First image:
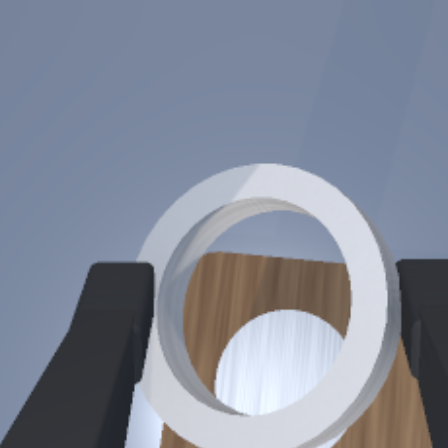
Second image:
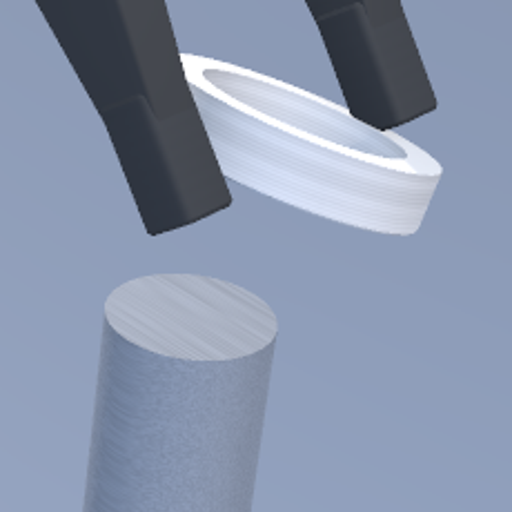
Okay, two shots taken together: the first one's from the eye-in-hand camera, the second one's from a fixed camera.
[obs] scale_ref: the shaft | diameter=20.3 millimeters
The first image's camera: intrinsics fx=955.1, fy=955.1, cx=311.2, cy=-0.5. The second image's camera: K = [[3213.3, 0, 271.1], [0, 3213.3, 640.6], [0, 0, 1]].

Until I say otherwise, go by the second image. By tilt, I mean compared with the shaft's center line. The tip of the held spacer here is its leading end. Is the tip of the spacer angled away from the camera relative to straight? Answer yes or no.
no

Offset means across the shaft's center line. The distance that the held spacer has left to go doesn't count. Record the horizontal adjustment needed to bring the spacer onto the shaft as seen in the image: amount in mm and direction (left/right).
7.9 mm left

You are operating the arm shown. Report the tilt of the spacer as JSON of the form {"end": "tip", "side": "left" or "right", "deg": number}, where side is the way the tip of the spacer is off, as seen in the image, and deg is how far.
{"end": "tip", "side": "left", "deg": 14}

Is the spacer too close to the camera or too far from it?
Too close
